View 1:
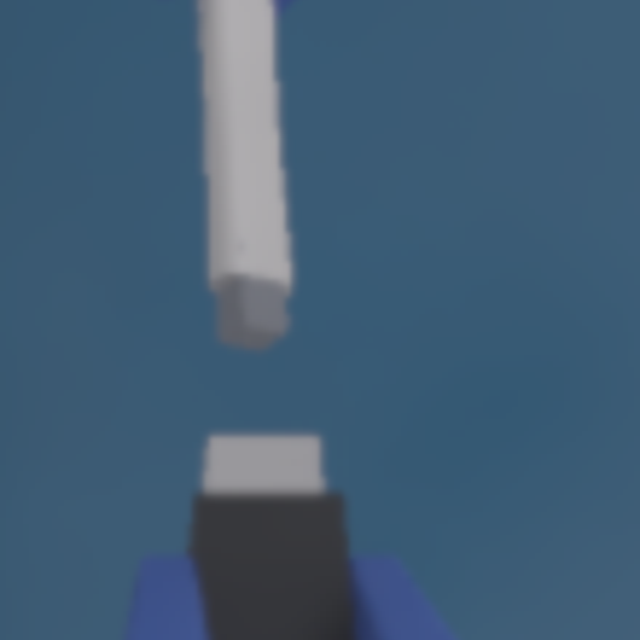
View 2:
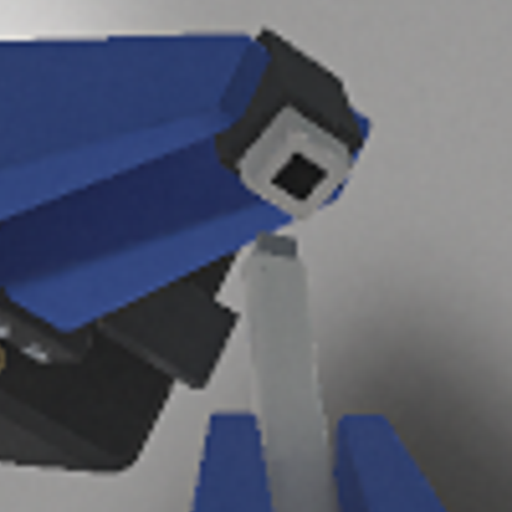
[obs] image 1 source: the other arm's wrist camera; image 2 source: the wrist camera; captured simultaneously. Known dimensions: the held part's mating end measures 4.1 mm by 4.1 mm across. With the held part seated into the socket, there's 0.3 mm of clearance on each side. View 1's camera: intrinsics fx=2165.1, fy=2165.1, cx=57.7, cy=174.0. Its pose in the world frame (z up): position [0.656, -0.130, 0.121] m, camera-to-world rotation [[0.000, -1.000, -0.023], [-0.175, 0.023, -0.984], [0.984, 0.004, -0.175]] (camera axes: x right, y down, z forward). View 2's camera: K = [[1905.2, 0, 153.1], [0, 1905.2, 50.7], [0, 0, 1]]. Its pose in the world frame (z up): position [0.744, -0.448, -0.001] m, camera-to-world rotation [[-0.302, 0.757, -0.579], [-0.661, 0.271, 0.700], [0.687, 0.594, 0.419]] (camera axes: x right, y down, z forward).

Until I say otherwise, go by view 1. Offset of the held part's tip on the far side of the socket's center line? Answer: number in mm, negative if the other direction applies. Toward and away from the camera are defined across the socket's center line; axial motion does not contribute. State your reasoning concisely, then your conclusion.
View 1: tip at (253, 338), socket at (259, 459)
View 2: tip at (271, 248), socket at (299, 177)
Let g be the gap along the axis, d the offset away from view 1's camera, and s the offset to the right in view 1
s ≈ 0.1 mm
In view 1 it looks 9.8 mm out along the axis: 0.89 g - 0.46 d = 9.8
In view 2 it looks -5.0 mm across the axis (right is positive): 0.87 d + 0.5 s = -5.0
Solving: g = 8.0 mm, d = -5.8 mm
Answer: -5.8
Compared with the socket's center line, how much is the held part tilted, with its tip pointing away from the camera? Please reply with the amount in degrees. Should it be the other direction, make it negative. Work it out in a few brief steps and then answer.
Tip at (253, 338)
30 mm back along its center line: (236, 31)
If it were straight, that would be at (236, 51)
The difference has a component of 20.7 px toward the camera
At about 6.89 px/mm, that's 20.7 / 6.89 = 3.0 mm
Its back end leans asin(3.0 / 30) = 6° that way, so its tip points away from the camera
Answer: 6
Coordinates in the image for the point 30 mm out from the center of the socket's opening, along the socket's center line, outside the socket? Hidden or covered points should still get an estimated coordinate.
(241, 161)
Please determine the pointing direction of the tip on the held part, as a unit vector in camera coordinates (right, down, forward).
[0.01, 0.88, -0.48]
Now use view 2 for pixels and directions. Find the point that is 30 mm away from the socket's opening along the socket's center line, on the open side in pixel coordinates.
(342, 319)
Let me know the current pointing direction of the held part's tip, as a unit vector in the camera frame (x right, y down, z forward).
[0.00, -0.46, 0.89]
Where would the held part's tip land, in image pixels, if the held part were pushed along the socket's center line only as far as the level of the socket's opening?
(263, 212)
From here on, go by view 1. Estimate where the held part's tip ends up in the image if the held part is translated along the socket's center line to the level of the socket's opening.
(258, 425)
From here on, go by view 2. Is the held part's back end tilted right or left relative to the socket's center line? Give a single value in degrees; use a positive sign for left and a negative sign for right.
5
